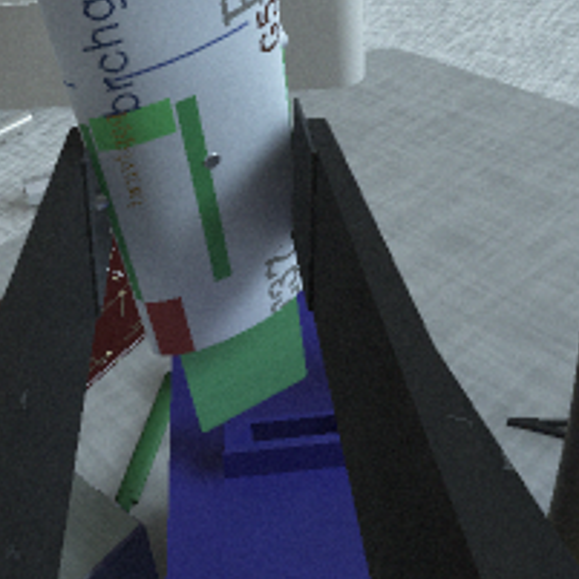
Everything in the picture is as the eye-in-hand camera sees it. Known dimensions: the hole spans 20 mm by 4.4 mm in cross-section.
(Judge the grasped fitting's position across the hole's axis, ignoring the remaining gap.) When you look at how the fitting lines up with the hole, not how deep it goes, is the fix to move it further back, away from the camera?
No
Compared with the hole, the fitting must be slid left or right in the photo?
Right
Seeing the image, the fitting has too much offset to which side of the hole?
The left
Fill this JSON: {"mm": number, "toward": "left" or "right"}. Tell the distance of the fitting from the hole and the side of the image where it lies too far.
{"mm": 6.4, "toward": "left"}
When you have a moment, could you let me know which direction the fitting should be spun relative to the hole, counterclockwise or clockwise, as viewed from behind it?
Clockwise
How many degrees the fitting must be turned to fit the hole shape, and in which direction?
24° clockwise
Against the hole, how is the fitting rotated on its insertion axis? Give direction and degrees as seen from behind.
Anticlockwise 24°
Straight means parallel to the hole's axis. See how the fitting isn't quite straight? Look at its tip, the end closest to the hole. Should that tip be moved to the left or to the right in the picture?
Left
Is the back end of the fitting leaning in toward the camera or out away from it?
toward
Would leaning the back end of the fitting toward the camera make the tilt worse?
Yes
